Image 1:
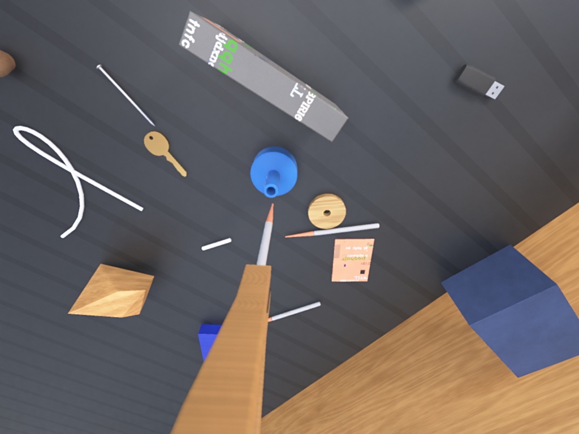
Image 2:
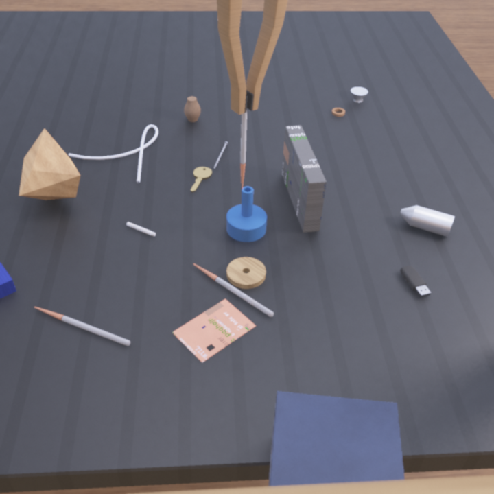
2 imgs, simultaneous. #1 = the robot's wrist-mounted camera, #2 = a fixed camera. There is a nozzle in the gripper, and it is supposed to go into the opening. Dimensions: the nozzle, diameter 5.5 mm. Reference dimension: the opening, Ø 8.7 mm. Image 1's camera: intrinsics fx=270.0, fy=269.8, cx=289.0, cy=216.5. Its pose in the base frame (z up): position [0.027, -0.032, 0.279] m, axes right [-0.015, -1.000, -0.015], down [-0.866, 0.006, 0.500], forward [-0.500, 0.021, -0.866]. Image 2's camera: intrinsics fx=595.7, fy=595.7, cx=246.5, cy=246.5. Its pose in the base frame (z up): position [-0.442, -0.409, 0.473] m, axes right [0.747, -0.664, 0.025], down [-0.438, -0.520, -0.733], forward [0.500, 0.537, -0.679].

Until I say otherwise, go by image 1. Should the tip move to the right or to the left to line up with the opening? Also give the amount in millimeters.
3.4 mm left
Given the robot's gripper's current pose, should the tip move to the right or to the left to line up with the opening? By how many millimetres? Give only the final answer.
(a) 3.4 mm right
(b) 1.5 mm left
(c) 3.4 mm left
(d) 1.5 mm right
c
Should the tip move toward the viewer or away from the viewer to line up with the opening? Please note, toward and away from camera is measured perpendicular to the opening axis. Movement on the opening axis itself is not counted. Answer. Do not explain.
toward
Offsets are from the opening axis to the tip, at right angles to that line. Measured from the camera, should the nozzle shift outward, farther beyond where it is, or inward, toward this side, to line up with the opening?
Inward
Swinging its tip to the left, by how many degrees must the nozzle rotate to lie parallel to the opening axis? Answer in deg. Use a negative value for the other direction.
1
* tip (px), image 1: (272, 204)
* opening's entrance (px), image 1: (270, 191)
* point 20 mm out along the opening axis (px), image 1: (269, 201)
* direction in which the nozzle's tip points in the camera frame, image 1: [0.03, -0.48, 0.87]
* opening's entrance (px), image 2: (247, 189)
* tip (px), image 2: (242, 189)
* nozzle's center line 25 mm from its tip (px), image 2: (242, 170)
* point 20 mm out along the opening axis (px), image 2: (248, 175)
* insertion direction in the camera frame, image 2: [-0.02, 0.73, 0.68]
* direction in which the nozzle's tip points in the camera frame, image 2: [-0.03, 0.75, 0.66]
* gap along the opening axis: 6.1 mm
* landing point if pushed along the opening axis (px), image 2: (242, 193)
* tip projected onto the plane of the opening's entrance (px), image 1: (273, 200)
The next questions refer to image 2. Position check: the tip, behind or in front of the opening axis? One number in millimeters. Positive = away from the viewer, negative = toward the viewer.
-7.8
